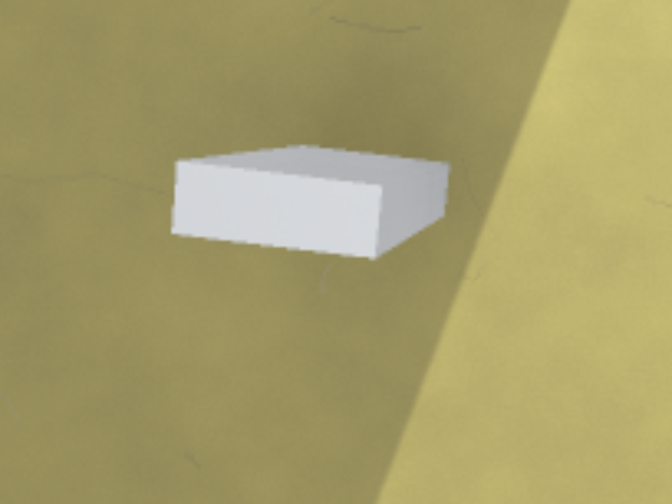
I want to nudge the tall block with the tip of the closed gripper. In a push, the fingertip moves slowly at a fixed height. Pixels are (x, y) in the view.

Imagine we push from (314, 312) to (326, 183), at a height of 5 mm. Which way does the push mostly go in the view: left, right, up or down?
up

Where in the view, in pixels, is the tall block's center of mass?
(333, 192)

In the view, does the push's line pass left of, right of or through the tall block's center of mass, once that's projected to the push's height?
Left of it

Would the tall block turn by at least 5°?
Yes
